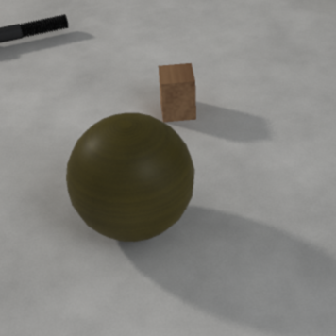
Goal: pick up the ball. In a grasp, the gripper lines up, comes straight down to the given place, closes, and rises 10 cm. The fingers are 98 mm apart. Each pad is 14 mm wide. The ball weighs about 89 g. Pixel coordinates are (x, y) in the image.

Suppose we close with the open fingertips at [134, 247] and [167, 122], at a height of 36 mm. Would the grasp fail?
No
